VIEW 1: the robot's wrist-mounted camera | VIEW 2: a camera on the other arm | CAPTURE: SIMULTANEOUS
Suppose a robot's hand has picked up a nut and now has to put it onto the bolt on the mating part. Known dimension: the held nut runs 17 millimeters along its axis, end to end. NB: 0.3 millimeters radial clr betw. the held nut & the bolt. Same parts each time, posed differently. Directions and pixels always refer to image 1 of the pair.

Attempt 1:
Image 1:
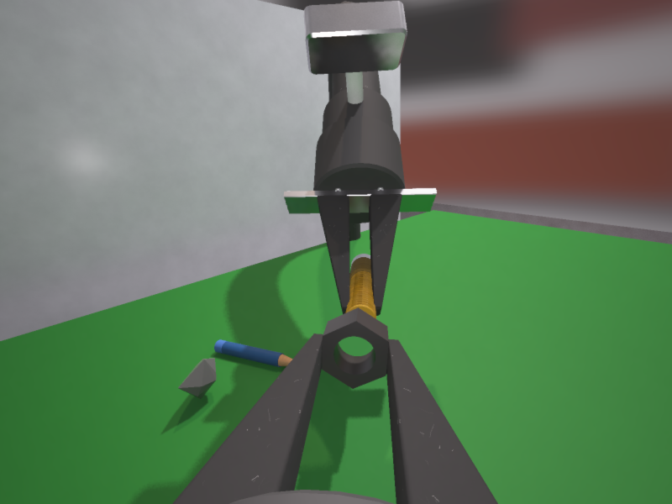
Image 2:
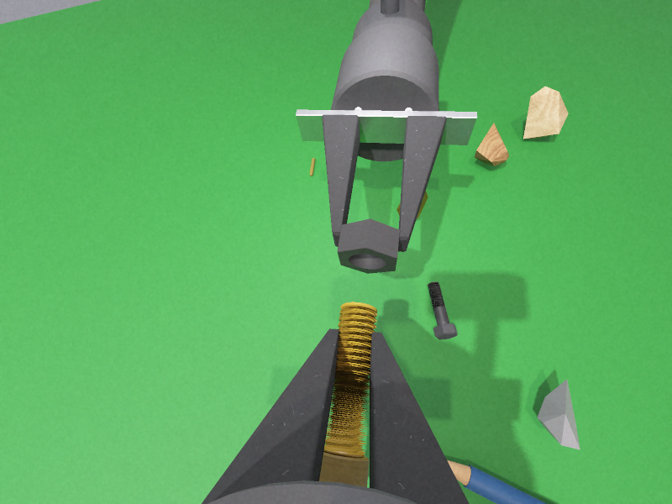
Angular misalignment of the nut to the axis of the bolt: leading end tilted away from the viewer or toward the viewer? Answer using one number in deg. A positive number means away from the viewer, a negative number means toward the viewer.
3
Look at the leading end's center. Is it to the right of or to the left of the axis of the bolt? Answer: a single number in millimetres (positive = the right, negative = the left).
-1.6
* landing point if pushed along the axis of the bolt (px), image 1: (358, 316)
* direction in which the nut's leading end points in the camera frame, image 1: [0.11, -0.22, 0.97]

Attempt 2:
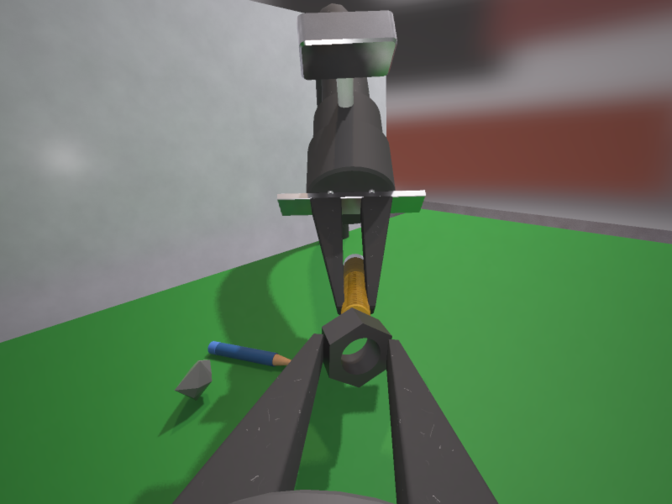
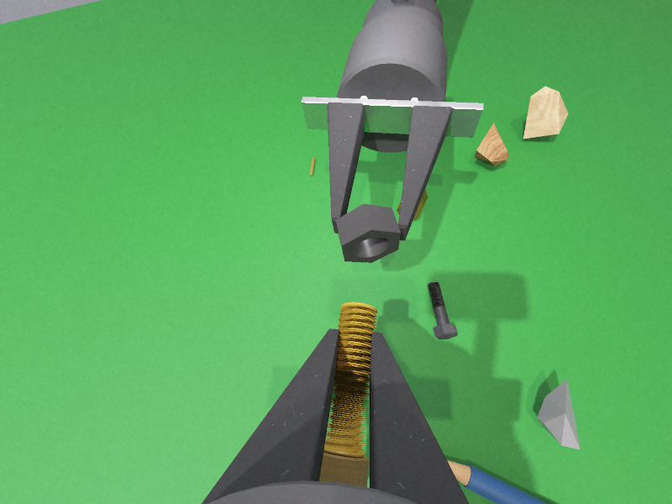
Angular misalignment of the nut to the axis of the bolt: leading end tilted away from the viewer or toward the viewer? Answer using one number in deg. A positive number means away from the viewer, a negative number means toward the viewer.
-2
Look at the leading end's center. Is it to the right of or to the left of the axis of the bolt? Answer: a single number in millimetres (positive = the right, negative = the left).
-3.2
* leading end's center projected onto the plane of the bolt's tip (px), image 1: (350, 310)
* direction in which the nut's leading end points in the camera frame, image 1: [-0.28, -0.30, 0.91]

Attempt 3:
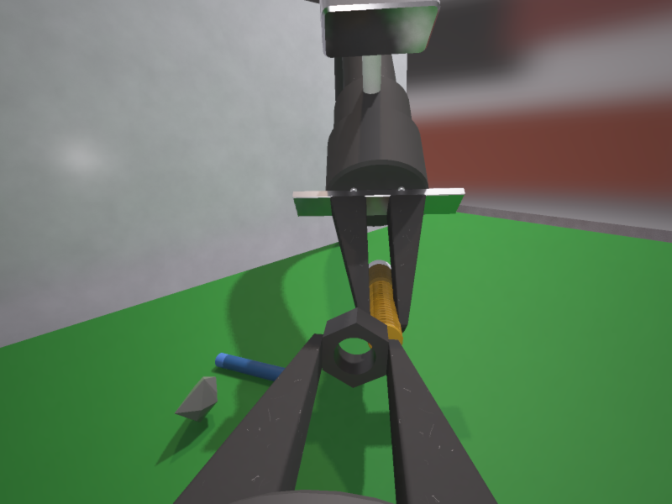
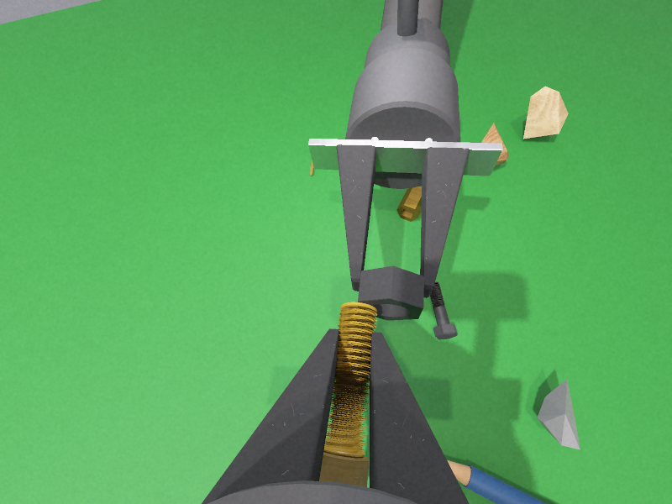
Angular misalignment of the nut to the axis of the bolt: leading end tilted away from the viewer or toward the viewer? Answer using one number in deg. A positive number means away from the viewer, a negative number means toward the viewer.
0
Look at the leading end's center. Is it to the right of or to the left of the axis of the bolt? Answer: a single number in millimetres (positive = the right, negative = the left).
-15.6
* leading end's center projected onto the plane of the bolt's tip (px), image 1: (356, 337)
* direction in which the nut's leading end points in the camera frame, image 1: [0.09, -0.28, 0.96]

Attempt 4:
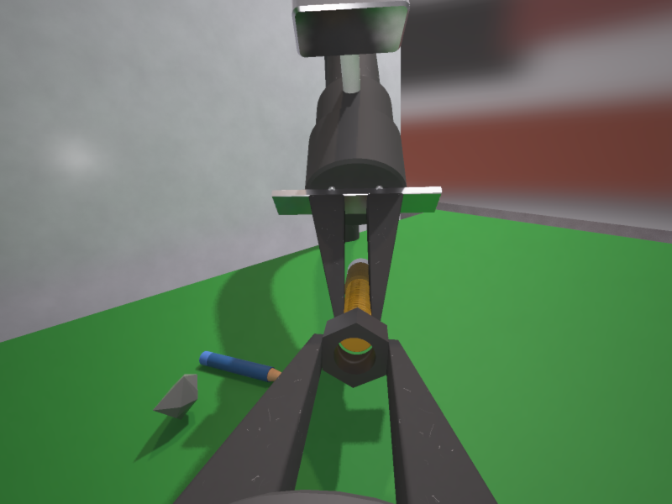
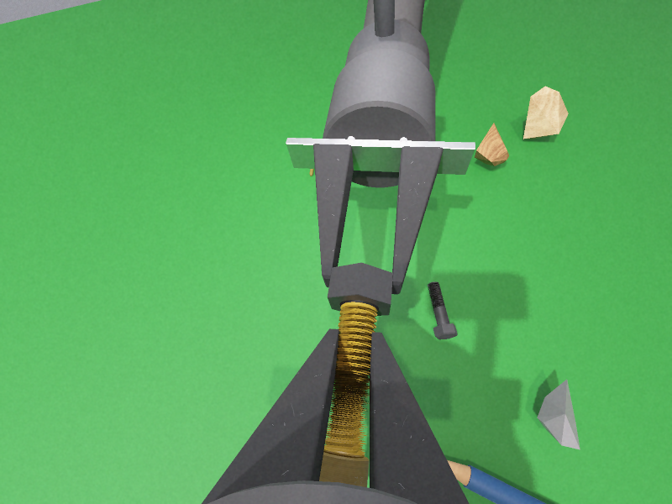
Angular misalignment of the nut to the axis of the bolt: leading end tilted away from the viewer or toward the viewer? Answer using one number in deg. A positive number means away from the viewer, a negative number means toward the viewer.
0
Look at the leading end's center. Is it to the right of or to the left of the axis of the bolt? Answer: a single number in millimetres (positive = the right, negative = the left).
0.0
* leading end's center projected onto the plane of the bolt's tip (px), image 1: (356, 337)
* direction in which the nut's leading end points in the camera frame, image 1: [0.09, -0.28, 0.96]

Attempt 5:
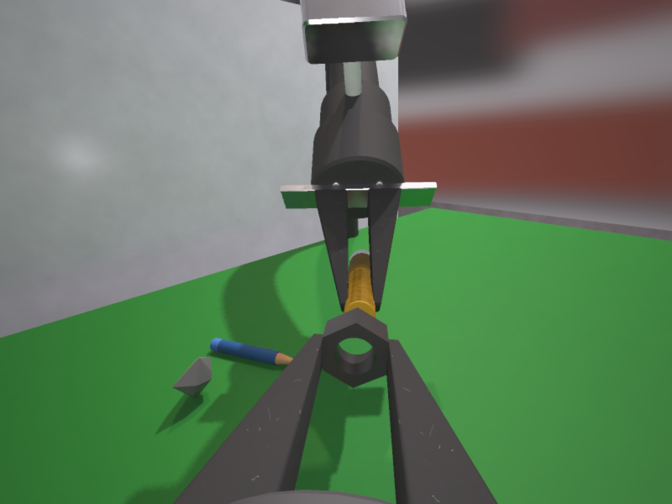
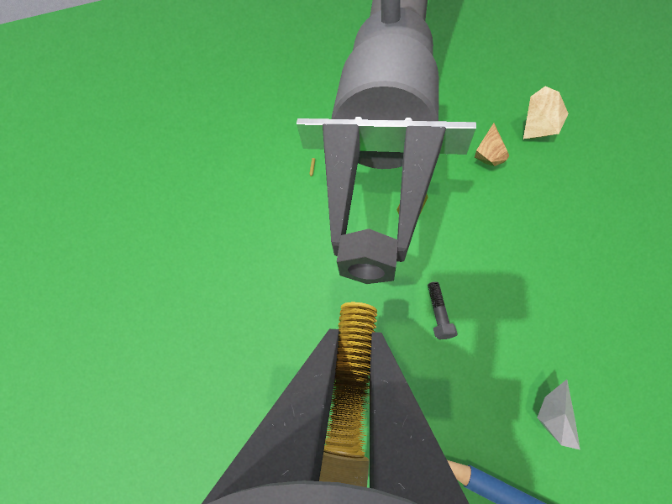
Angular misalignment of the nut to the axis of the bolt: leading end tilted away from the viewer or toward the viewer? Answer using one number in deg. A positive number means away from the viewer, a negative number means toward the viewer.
0
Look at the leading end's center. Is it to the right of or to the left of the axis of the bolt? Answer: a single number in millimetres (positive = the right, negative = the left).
-1.4
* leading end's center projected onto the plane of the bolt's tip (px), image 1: (357, 318)
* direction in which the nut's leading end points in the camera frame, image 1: [0.09, -0.28, 0.96]

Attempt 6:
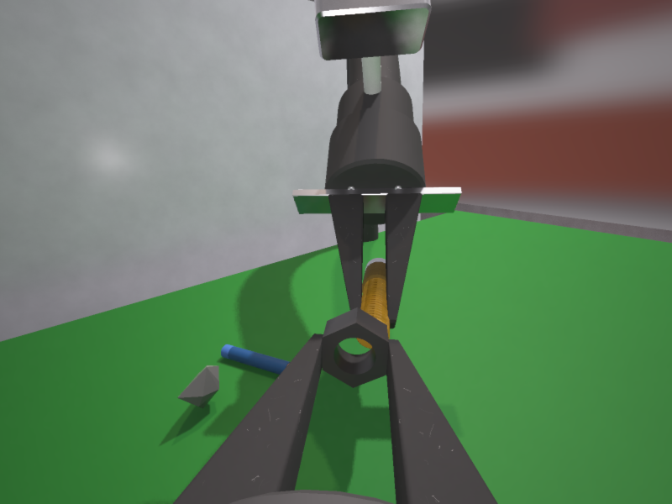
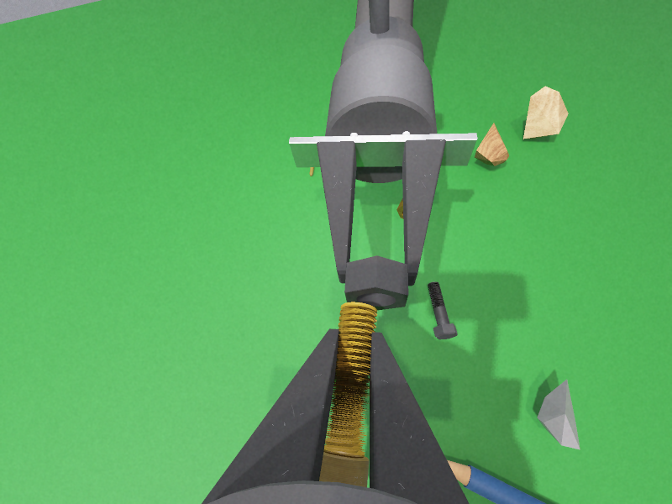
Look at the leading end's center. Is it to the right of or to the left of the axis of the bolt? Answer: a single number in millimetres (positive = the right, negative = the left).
-8.3
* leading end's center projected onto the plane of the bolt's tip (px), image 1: (357, 332)
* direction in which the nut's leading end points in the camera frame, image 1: [0.09, -0.28, 0.96]
